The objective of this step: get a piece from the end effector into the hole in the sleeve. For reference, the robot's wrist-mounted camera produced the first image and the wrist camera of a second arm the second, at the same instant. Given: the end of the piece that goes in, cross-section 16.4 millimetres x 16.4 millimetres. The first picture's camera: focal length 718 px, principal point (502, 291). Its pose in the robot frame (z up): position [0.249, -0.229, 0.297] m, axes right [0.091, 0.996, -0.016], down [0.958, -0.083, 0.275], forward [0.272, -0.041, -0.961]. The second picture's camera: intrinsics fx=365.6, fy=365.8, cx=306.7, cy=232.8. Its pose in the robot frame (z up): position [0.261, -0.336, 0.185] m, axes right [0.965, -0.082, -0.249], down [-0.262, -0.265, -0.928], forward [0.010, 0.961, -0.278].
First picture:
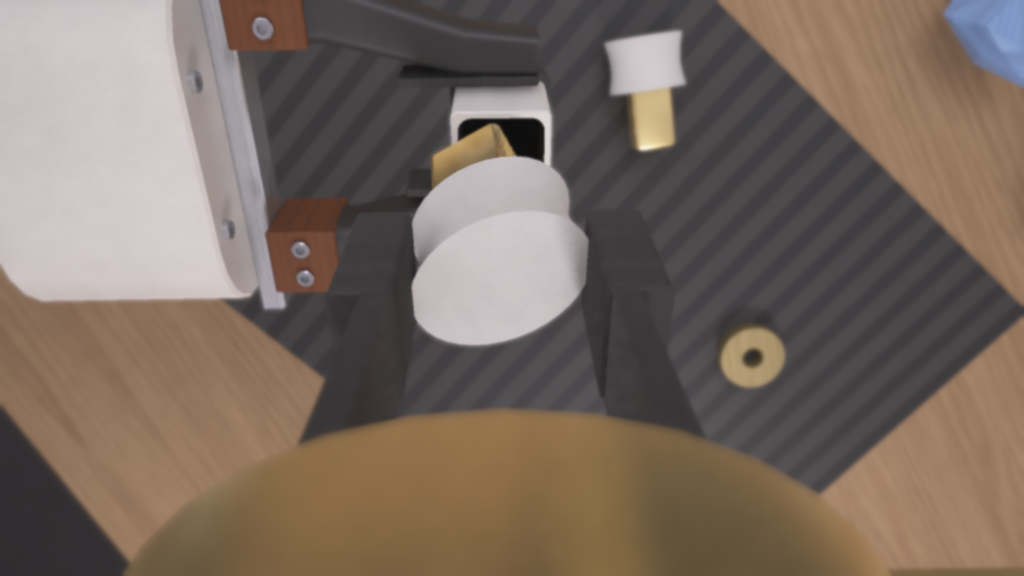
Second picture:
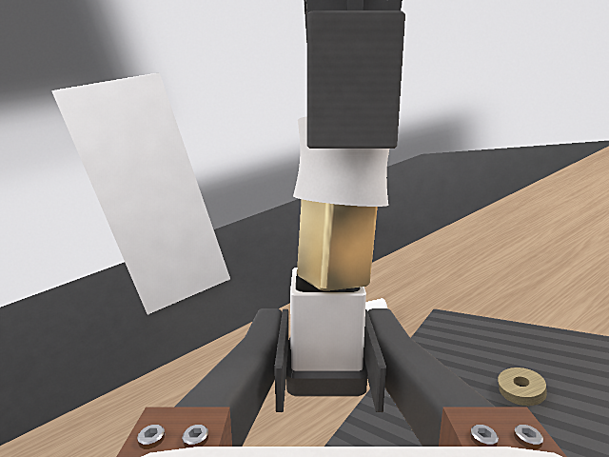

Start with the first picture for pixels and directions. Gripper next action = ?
Swing the piece's tail end 5 degrees to the left and 4 degrees nearer to the camera, pivoting on its leading end. Twist it 28 degrees clockwise, as seen from its tail end. Move the piece 4.6 mm to the right and 1.6 mm nearer to the camera. Then guide it straight in.
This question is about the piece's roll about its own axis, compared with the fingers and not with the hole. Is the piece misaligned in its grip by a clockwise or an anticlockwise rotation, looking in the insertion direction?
Anticlockwise
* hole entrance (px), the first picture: (501, 160)
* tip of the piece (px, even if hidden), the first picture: (480, 169)
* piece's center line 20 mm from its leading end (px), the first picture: (488, 212)
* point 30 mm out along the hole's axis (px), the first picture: (503, 218)
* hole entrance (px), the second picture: (326, 279)
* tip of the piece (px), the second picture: (332, 280)
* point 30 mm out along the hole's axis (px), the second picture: (328, 180)
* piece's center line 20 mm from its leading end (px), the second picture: (337, 211)
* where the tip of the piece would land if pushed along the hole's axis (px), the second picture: (332, 285)
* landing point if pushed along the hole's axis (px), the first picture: (480, 166)
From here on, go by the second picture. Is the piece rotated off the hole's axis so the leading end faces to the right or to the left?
left
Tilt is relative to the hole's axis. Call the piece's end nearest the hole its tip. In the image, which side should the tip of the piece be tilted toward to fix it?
Right
